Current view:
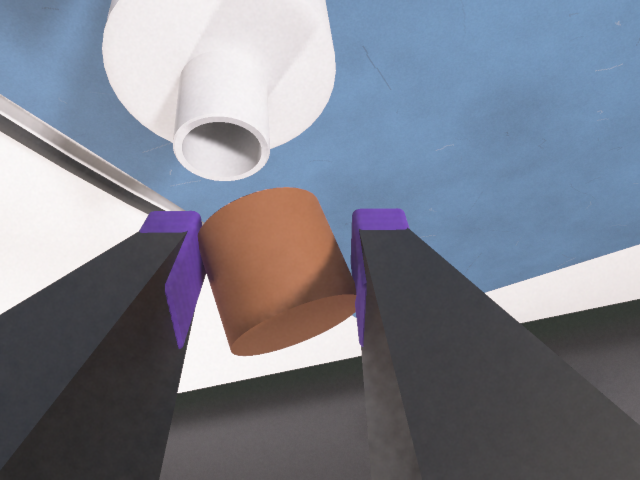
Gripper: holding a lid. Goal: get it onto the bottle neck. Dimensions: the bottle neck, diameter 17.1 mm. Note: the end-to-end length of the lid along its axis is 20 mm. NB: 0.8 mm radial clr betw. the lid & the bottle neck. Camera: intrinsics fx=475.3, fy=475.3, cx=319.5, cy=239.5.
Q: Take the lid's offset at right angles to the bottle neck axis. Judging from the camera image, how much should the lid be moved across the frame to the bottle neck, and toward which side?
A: 6.6 mm toward the left
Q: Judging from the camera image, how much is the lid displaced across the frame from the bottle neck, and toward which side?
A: 6.6 mm toward the right
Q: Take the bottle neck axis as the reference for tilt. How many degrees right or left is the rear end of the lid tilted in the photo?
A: 17° right.
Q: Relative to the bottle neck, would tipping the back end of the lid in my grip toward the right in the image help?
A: No
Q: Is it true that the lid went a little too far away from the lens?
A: Yes
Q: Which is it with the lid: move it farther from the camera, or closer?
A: Move it closer to the camera, 6.9 mm.
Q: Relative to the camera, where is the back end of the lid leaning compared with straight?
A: Away from the camera
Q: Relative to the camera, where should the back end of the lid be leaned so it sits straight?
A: Toward the camera
